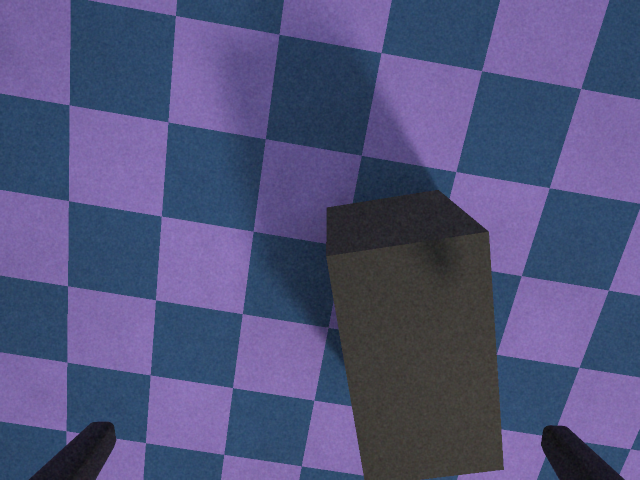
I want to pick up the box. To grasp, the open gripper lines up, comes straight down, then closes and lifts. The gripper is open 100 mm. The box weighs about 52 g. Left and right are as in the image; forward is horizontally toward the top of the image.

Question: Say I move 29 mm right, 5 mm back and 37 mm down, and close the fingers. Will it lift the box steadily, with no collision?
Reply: Yes.
